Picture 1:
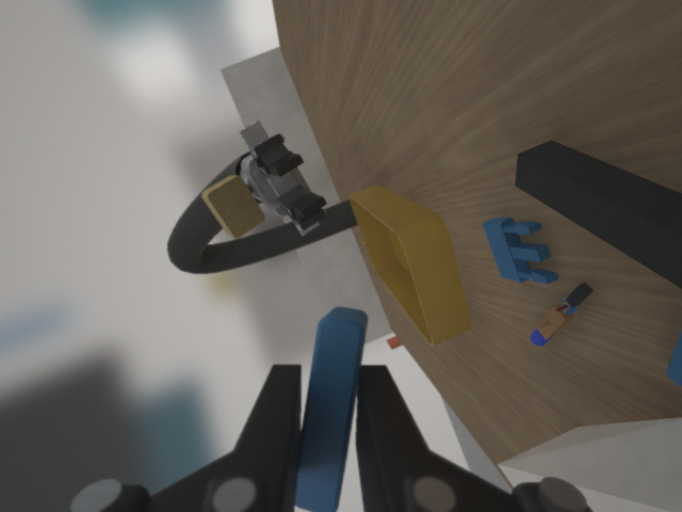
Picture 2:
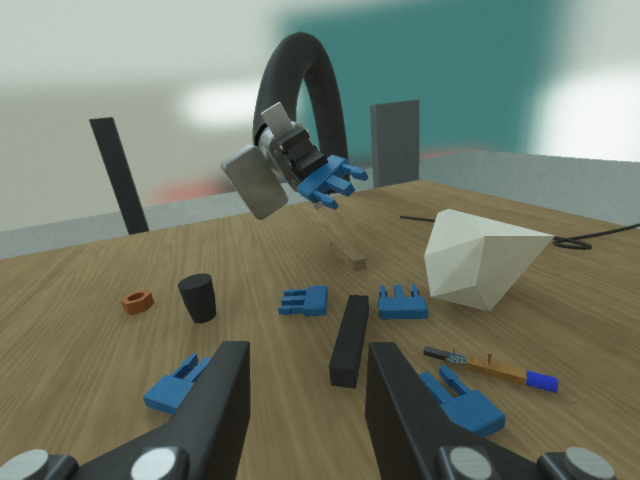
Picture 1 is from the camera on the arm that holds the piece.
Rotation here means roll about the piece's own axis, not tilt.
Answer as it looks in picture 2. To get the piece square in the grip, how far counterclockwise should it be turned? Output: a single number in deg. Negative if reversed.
-8
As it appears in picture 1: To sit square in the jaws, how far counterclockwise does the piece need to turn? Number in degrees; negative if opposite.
8
